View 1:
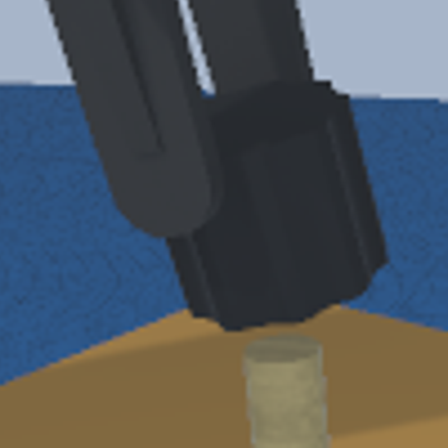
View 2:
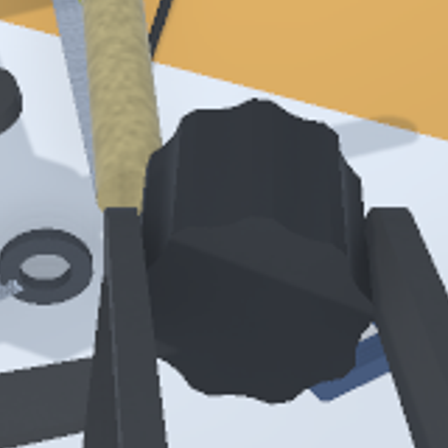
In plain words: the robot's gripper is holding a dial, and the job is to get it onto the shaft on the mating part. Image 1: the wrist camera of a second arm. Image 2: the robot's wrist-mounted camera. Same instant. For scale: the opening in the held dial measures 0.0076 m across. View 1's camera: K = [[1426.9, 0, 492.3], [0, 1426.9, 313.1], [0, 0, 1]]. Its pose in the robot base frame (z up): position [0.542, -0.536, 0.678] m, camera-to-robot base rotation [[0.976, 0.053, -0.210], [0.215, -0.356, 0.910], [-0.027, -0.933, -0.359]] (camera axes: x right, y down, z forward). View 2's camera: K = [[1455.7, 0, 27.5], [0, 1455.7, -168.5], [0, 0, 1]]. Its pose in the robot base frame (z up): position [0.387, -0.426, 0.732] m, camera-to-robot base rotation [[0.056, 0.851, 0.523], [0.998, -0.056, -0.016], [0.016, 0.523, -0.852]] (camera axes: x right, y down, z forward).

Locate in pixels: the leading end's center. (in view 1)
[288, 280]
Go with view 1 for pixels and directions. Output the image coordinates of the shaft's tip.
[282, 348]
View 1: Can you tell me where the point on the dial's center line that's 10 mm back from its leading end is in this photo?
[262, 190]
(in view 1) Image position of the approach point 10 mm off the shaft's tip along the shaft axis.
[273, 247]
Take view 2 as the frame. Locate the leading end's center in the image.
[252, 186]
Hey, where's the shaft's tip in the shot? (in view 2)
[133, 197]
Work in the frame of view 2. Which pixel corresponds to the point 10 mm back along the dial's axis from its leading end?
[251, 255]
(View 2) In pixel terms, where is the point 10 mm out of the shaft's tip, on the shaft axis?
[141, 276]
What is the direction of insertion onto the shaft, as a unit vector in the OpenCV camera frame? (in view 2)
[-0.02, -0.52, 0.85]
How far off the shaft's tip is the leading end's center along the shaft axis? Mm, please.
2.6 mm
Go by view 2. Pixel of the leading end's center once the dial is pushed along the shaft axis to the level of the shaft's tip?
[248, 167]
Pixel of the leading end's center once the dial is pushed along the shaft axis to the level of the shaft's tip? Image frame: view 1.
[290, 304]
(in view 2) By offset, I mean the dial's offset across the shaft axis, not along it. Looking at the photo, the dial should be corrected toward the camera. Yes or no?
No
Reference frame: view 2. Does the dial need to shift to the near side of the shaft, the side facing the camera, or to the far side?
far
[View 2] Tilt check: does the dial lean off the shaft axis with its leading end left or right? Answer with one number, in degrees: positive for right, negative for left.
8
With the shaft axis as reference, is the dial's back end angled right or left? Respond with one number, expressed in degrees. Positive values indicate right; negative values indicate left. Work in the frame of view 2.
-8
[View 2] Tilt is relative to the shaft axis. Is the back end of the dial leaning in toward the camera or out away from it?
toward
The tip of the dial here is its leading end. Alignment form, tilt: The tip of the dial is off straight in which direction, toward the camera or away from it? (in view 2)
The tip is off straight by 9° away from the camera.
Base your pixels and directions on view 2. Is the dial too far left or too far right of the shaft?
right
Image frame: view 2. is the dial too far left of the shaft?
no
